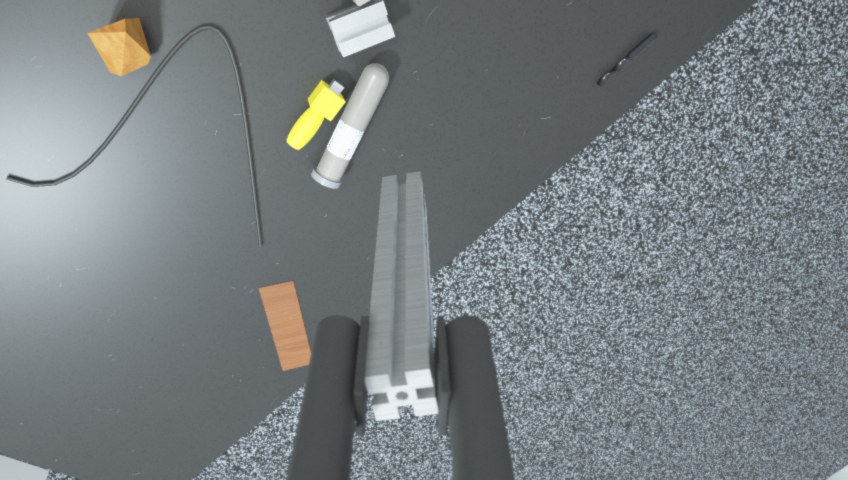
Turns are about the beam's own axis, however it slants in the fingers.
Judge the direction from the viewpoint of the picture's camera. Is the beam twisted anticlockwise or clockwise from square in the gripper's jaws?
Anticlockwise

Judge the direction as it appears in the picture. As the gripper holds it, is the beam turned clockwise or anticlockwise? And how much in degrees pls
10° anticlockwise

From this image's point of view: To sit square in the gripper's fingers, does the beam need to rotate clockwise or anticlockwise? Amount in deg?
10° clockwise

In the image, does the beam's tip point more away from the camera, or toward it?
Away
